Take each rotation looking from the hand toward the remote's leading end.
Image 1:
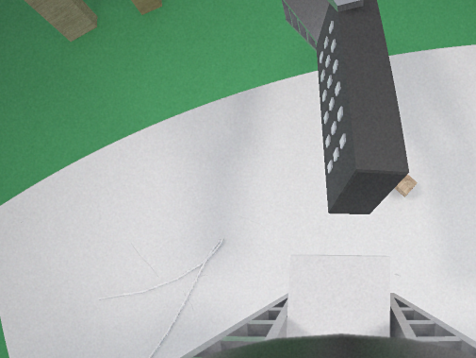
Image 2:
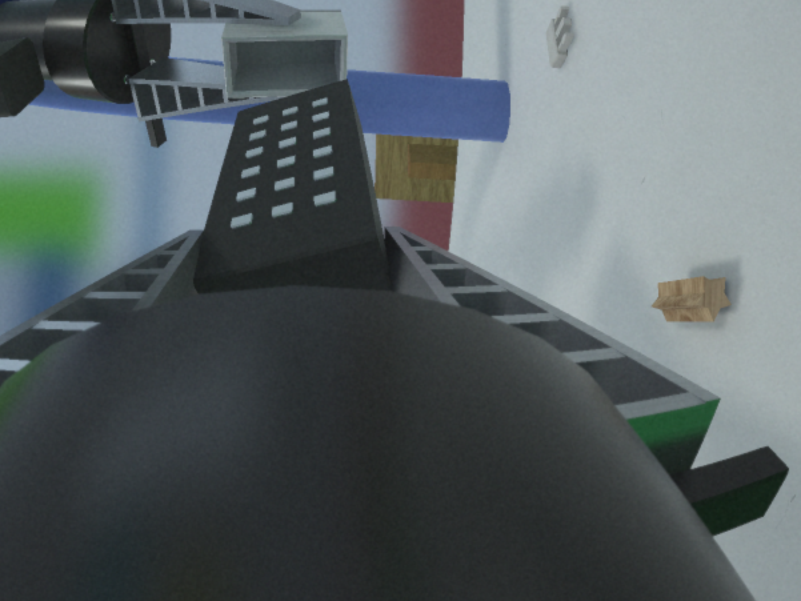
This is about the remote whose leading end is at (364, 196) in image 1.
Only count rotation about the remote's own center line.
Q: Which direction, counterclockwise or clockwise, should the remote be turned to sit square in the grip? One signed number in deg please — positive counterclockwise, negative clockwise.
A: -17
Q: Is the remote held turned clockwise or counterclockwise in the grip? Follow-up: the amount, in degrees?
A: 17° counterclockwise
